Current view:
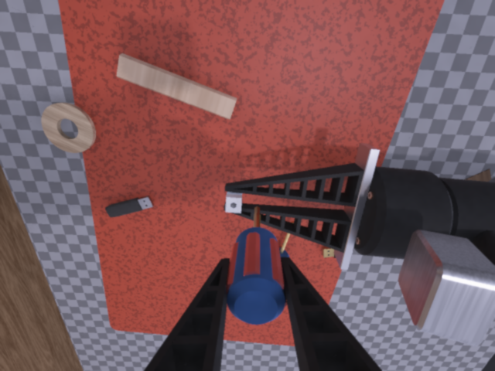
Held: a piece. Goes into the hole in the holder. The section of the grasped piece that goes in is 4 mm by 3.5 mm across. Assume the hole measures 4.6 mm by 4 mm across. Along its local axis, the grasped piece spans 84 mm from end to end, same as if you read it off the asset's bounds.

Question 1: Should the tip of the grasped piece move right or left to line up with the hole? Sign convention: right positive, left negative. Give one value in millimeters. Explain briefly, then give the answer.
Tip at [257, 208], hole at [233, 205]
Gap along the axis ≈ 3.3 mm
Pushed straight in, it lands at [256, 206]
Its miss has a component of 23.5 px right
Scale that way ≈ 1.47 px/mm
Offset = 23.5 / 1.47 = 16.0 mm
=> -16.0
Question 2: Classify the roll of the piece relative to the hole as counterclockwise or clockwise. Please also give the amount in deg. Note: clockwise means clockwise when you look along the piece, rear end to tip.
Unclear from this view: probably between 17° clockwise and 27° counterclockwise. I'd look again from closer, or from another side.
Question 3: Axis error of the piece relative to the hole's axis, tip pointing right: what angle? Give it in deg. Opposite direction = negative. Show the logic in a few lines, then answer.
Tip at [257, 208]
50 mm back along its center line: [256, 252]
If it were straight, that would be at [260, 255]
The difference has a component of 4.0 px left
At about 2.07 px/mm, that's 4.0 / 2.07 = 1.9 mm
Its rear end leans asin(1.9 / 50) = 2° that way, so its tip points right
=> 2
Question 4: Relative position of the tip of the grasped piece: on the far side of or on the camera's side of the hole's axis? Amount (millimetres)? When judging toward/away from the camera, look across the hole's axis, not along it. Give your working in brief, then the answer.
Tip at [257, 208], hole at [233, 205]
Gap along the axis ≈ 3.3 mm
Pushed straight in, it lands at [256, 206]
Its miss has a component of 0.6 px away from the camera
Scale that way ≈ 1.32 px/mm
Offset = 0.6 / 1.32 = 0.5 mm
=> Far side, 0.5 mm
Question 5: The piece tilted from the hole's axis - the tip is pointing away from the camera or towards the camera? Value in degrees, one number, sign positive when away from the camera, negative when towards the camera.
2
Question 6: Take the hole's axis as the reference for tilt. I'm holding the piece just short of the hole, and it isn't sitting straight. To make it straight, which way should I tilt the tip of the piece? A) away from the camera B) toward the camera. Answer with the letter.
B
